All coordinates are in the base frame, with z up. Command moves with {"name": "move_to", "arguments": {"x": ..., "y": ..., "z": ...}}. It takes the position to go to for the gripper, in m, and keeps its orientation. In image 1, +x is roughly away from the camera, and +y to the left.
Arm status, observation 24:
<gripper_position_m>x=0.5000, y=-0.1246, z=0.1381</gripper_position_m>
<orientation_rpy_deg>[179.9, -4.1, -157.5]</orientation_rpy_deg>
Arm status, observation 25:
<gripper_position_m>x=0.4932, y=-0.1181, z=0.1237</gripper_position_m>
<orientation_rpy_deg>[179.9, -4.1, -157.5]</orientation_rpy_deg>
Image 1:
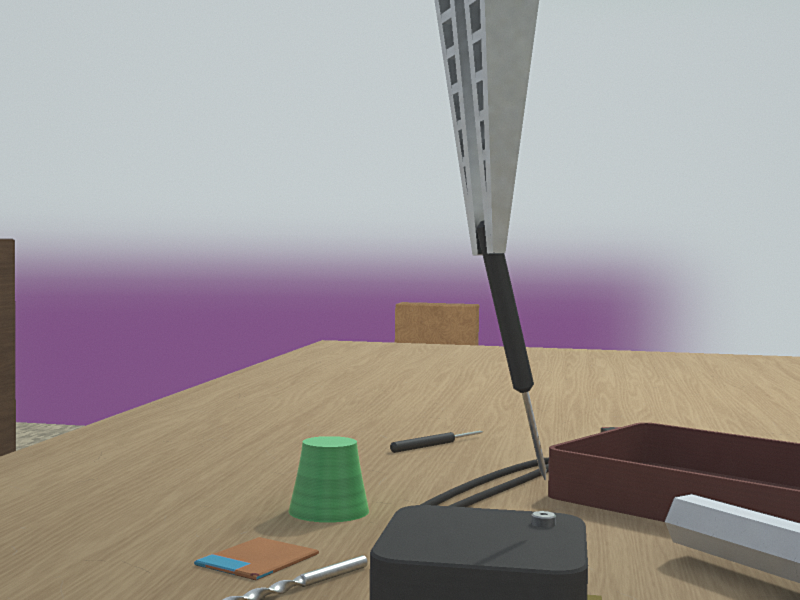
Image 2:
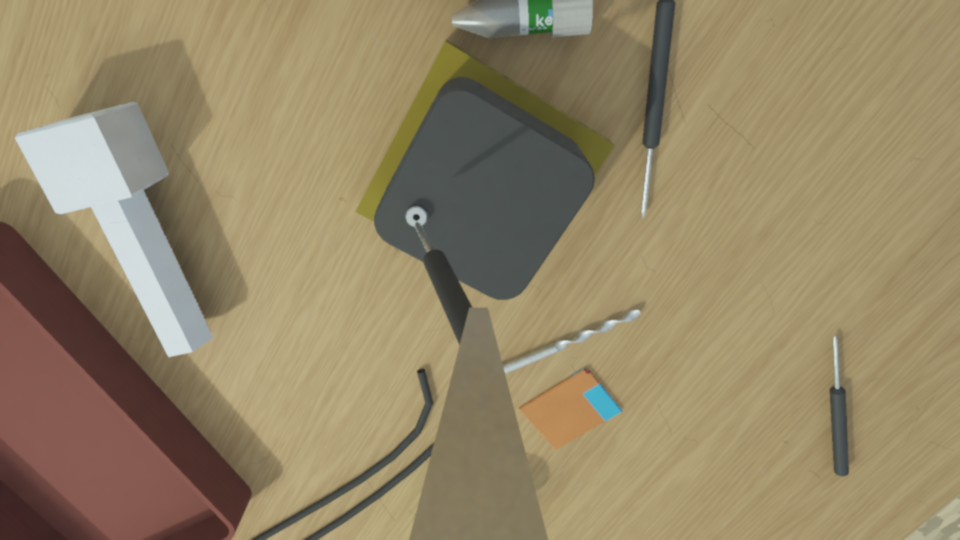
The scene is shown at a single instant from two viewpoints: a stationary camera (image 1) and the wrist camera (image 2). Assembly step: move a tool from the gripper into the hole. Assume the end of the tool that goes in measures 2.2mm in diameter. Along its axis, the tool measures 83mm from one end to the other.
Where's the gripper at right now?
x=0.4932, y=-0.1181, z=0.1237
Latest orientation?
[179.9, -4.1, -157.5]
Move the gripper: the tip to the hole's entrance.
{"name": "move_to", "arguments": {"x": 0.4958, "y": -0.1182, "z": 0.1123}}
